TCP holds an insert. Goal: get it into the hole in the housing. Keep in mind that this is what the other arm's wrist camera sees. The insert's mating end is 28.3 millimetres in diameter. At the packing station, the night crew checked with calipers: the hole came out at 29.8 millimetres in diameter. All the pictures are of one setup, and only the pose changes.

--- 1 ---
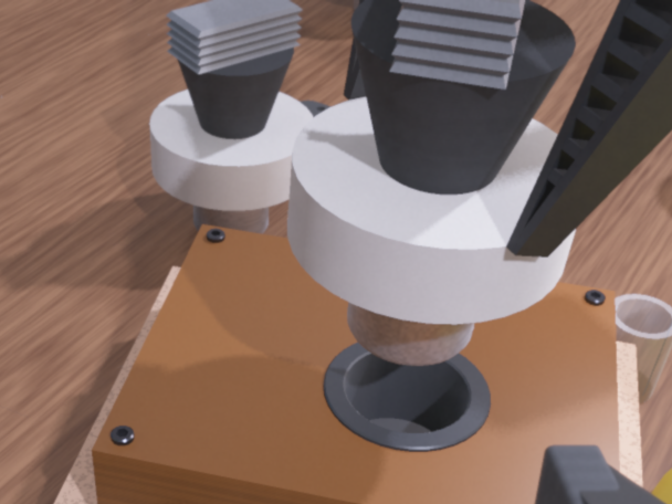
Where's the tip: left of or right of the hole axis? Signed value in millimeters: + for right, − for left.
-2.2
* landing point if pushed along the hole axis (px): (397, 387)
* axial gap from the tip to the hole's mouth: 19.1 mm

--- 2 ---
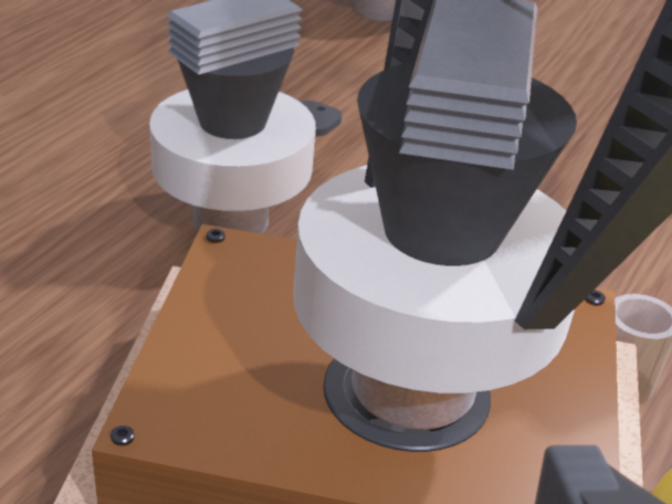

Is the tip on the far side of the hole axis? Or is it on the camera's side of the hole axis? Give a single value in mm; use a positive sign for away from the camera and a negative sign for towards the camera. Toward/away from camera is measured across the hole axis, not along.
-7.4

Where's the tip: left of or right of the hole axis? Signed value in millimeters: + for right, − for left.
1.3
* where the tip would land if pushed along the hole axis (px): (408, 409)
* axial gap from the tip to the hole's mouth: 6.9 mm
